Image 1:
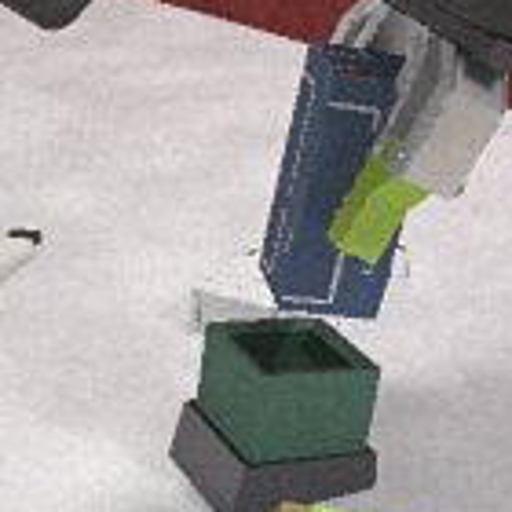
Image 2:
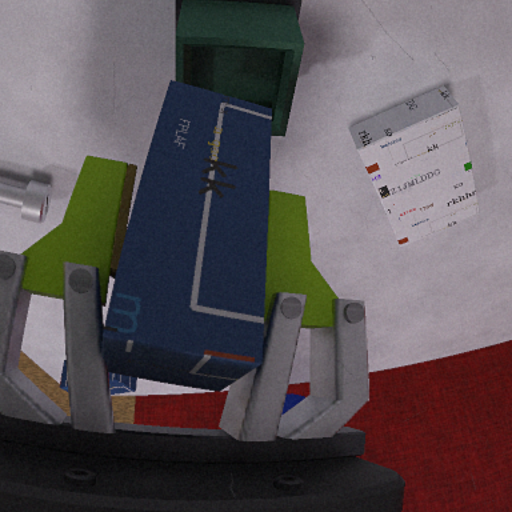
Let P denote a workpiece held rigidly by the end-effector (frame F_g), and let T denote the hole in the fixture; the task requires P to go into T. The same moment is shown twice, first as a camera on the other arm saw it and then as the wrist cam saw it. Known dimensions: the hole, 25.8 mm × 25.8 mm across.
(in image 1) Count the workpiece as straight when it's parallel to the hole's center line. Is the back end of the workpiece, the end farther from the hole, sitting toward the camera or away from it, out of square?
Toward the camera

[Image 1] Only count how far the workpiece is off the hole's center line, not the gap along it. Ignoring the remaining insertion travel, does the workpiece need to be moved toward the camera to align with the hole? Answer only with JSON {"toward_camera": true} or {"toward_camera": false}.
{"toward_camera": false}

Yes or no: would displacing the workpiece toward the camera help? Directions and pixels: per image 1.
No

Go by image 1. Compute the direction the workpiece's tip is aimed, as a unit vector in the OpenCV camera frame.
[-0.21, 0.79, 0.57]

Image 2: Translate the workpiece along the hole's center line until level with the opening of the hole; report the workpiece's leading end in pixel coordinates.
(210, 89)

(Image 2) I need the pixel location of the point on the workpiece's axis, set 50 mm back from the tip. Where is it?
(178, 314)

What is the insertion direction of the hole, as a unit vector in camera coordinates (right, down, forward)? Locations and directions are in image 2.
[-0.05, -0.78, 0.62]

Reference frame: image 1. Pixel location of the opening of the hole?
(292, 344)

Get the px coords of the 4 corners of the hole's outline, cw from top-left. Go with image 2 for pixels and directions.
(191, 50), (286, 55), (273, 125), (190, 122)

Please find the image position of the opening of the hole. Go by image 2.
(235, 90)

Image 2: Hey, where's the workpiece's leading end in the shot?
(208, 129)

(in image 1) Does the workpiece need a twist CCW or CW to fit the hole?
It needs a 13° twist CCW.

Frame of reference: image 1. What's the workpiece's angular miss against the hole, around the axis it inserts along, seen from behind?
13 degrees clockwise

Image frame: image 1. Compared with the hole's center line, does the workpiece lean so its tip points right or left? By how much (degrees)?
left, 4 degrees

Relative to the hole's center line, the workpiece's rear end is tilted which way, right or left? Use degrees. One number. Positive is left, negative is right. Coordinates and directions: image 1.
-4

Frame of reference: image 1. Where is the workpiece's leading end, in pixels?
(315, 292)

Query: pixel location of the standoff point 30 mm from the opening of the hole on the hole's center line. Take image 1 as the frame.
(310, 236)

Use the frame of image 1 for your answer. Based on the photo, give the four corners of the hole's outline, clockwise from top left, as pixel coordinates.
(227, 327), (313, 322), (359, 362), (270, 368)

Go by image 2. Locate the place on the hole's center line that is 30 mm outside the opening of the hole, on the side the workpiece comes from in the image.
(237, 165)

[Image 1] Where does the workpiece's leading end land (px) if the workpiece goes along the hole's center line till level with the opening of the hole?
(305, 356)

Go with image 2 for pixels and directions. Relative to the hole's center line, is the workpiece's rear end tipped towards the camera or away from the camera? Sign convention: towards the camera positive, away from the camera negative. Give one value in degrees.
-1

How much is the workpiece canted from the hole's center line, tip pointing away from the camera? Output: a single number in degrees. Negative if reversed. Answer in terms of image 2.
-1
